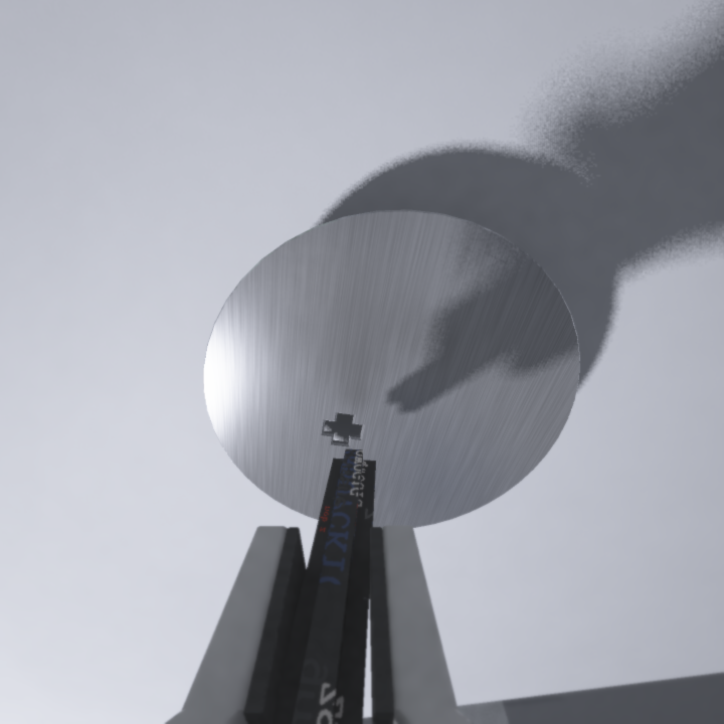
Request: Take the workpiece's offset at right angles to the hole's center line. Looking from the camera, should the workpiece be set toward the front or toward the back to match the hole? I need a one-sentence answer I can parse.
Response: It should be set toward the back.
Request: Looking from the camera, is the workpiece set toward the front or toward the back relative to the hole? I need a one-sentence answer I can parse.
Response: It is set toward the front.
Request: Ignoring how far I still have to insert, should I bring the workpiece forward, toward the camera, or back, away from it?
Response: I should bring it back.
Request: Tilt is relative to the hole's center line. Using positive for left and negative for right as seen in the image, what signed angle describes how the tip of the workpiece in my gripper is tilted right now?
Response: -5.1°
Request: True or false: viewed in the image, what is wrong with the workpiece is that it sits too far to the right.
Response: True
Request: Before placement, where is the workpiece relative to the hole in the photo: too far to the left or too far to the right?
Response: It's too far to the right.
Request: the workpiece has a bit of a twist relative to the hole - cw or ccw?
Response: ccw
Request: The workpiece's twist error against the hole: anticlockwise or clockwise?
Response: The twist error is anticlockwise.
